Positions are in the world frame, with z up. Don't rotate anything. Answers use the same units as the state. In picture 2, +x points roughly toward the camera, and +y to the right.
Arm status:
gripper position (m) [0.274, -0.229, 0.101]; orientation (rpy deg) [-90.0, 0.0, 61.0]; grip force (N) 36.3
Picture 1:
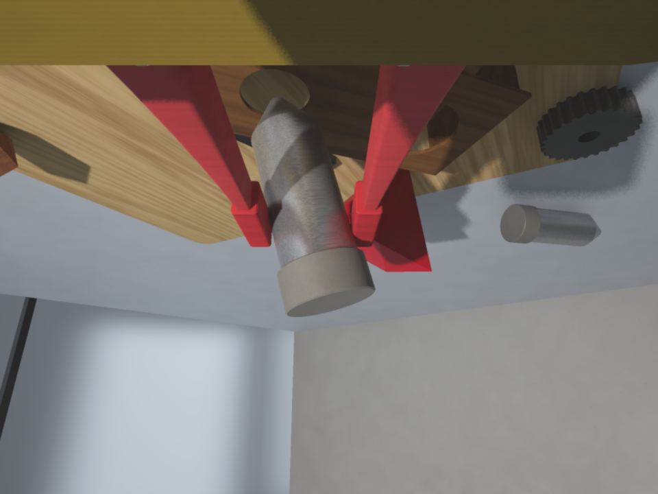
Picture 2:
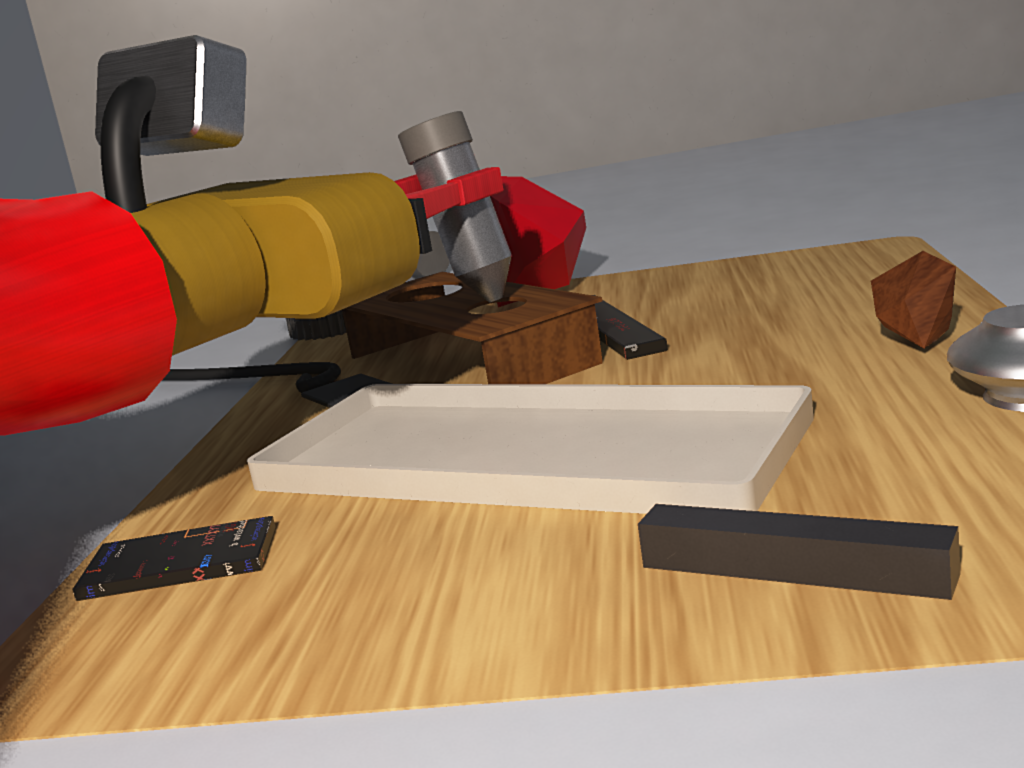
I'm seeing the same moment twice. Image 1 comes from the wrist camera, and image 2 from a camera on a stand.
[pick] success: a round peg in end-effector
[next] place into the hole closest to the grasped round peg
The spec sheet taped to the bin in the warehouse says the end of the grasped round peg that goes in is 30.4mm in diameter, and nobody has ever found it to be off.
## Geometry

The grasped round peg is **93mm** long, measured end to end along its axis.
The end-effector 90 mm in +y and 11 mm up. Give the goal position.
[0.274, -0.139, 0.112]

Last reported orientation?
[-90.0, 0.0, 61.0]
